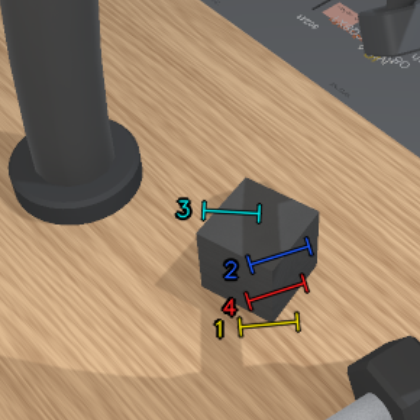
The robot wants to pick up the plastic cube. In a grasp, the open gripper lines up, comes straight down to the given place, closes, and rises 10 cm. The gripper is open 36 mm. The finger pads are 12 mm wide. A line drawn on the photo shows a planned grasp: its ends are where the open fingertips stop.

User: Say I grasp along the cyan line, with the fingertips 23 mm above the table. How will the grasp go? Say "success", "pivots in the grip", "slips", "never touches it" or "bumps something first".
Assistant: bumps something first
